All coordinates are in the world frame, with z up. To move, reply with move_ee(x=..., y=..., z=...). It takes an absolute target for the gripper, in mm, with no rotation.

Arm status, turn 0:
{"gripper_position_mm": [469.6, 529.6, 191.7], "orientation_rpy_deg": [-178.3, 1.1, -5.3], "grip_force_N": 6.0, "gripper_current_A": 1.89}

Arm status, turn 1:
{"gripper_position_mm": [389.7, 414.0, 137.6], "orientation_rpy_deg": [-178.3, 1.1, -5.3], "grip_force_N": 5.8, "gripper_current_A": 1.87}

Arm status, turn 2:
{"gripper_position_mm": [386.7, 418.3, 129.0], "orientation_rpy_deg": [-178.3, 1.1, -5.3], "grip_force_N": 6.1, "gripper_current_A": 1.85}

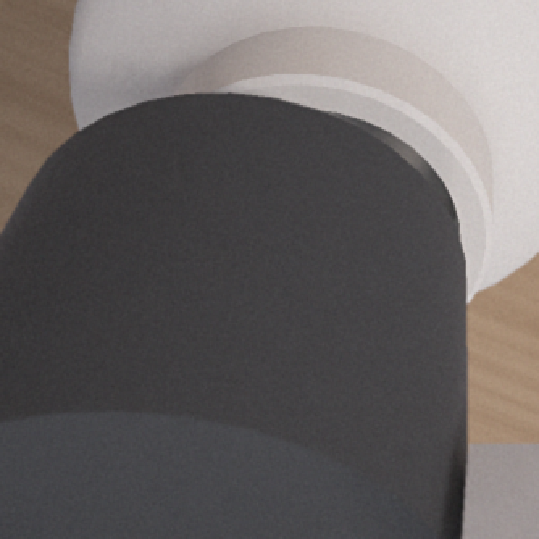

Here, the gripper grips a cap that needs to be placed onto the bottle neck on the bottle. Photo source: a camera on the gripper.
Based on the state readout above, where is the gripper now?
[386.7, 418.3, 129.0]
